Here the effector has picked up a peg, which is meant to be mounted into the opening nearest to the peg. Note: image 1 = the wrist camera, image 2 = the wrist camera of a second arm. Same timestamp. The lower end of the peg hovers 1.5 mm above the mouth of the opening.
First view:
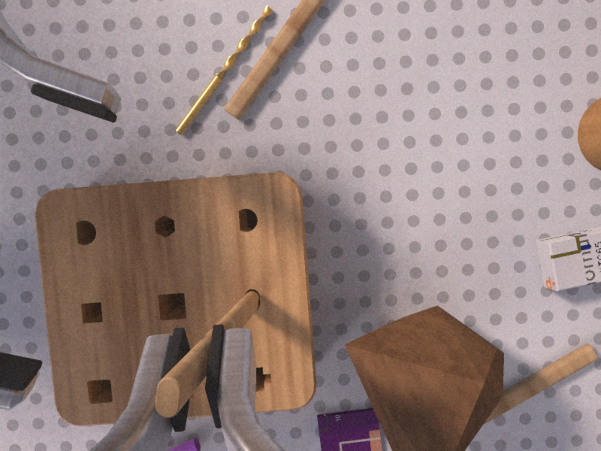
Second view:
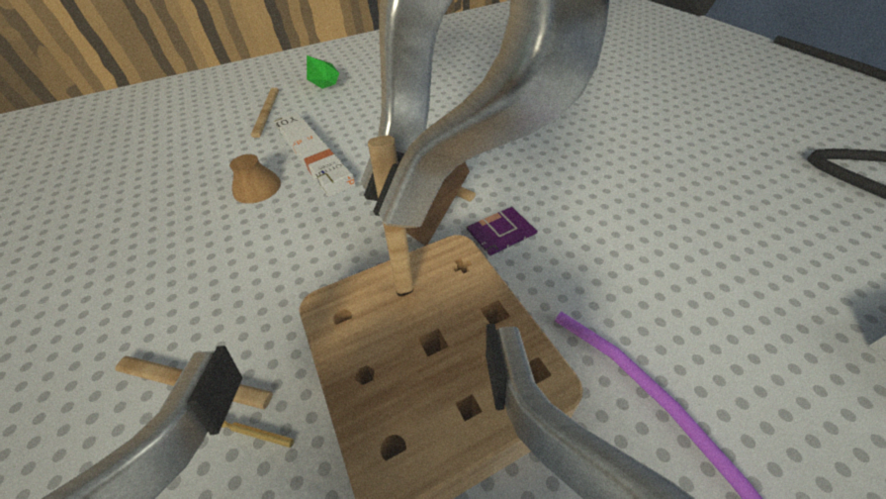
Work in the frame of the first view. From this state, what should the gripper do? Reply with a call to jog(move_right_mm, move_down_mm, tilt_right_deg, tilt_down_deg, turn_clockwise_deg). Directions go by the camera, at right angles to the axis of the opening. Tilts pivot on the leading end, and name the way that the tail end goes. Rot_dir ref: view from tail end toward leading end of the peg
jog(0.0, 0.0, 5, 0, -12)

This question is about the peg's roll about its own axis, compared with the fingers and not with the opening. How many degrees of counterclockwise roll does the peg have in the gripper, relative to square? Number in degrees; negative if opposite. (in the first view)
-12
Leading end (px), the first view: (251, 301)
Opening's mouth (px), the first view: (252, 300)
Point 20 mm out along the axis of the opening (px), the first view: (245, 315)
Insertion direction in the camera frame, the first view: [0.00, -0.05, 1.00]
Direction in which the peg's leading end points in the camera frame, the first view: [0.09, -0.06, 0.99]
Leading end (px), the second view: (404, 288)
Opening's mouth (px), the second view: (404, 290)
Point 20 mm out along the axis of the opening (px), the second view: (398, 259)
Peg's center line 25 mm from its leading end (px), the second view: (398, 252)
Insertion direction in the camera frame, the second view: [0.05, 0.66, 0.75]
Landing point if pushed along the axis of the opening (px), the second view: (405, 290)
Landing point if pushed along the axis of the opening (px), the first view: (252, 300)
